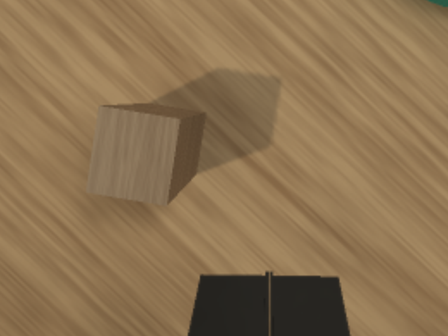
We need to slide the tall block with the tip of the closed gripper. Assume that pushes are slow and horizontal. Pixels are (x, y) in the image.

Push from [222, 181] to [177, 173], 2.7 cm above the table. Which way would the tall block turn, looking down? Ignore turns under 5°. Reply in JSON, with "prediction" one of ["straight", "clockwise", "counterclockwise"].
{"prediction": "clockwise"}
